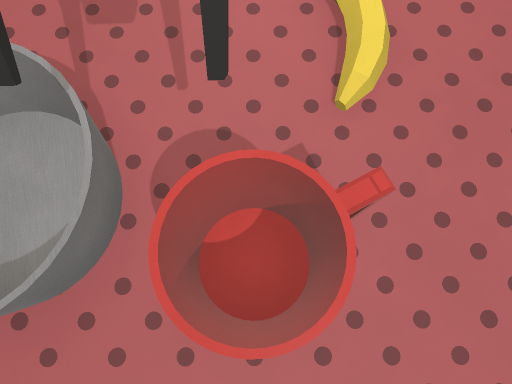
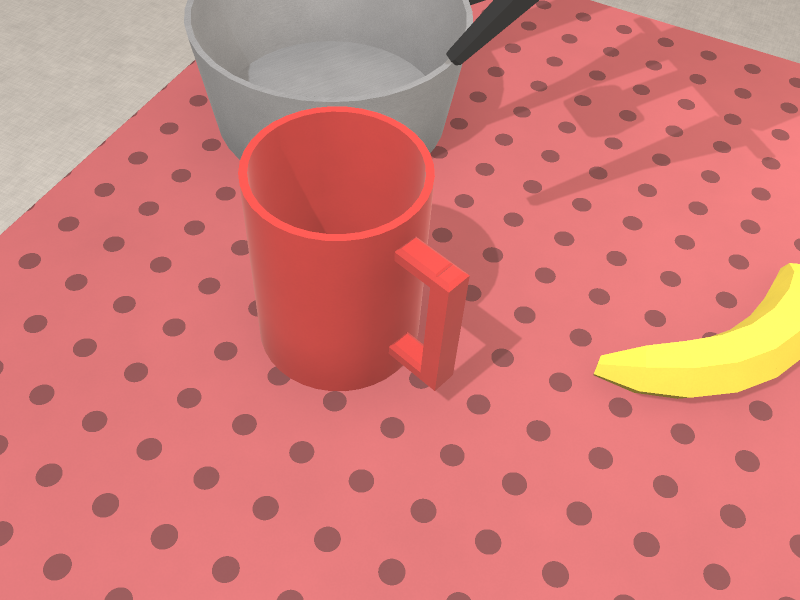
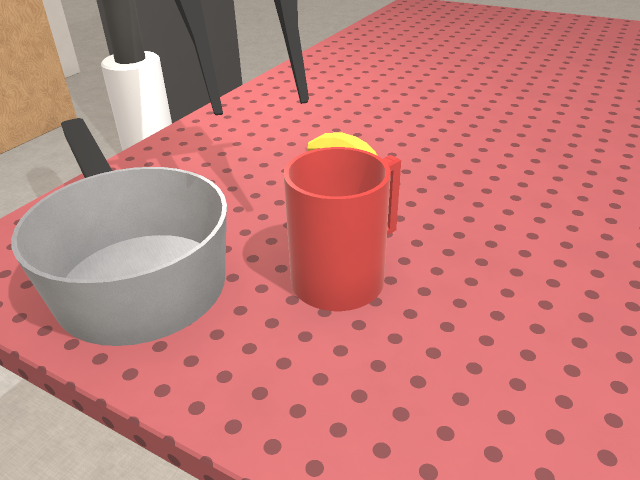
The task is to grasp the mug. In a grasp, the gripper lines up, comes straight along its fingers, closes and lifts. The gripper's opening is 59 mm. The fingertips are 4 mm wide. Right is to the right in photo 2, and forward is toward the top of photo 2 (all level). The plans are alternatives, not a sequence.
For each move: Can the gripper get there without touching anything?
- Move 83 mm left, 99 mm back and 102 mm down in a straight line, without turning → No.
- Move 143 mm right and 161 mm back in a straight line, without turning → Yes.
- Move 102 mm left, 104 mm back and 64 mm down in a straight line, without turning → No.
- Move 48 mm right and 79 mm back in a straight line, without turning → Yes.
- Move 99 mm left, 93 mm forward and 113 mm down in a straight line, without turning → No.
